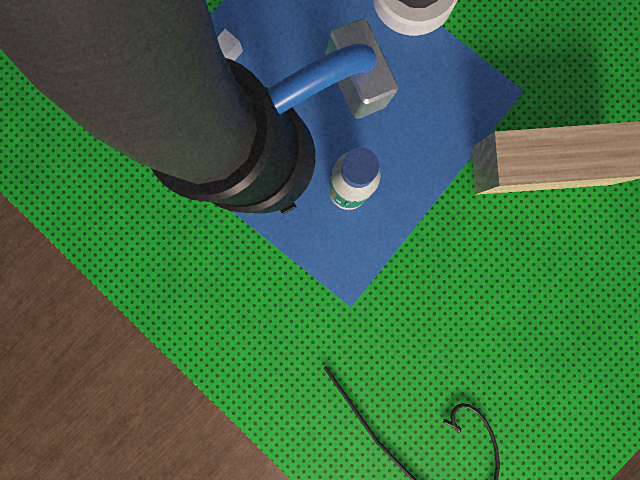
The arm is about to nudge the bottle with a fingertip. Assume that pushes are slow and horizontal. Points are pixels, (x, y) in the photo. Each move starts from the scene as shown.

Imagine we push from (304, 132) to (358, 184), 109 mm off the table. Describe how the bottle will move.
It starts to tip over.

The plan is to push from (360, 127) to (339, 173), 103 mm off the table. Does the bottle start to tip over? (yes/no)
yes
